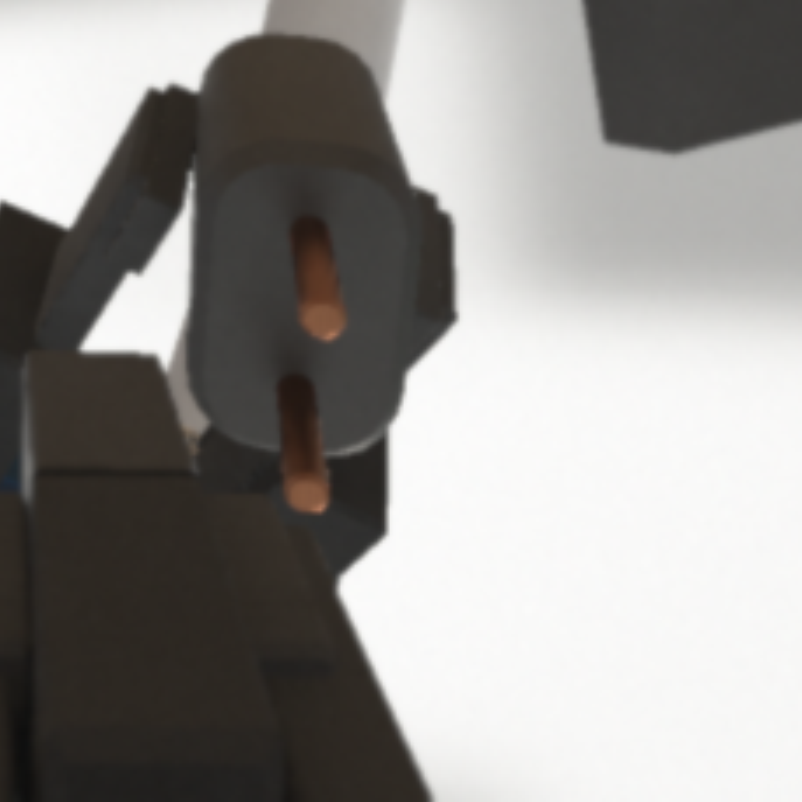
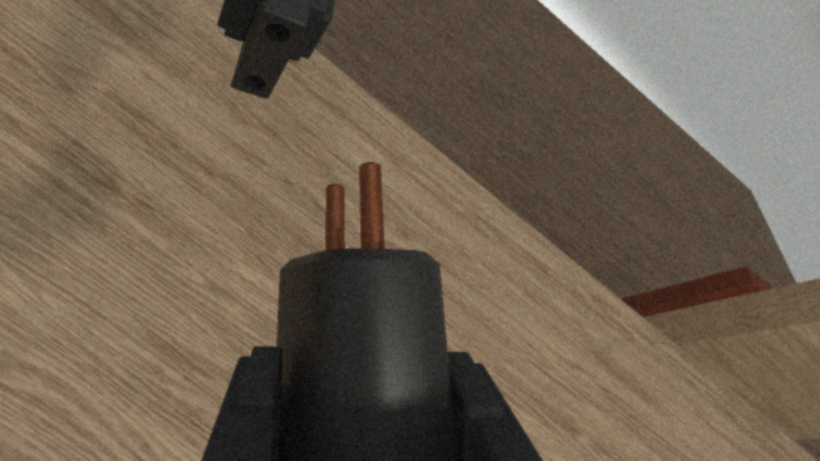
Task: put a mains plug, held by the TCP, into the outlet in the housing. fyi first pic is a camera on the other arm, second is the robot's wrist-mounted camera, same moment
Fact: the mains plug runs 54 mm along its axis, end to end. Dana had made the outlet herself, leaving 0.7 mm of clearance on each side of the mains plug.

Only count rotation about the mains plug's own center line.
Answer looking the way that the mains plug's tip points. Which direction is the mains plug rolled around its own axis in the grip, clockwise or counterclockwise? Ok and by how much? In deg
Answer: Clockwise, 20 degrees
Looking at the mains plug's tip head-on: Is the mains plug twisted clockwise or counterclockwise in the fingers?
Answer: Counterclockwise
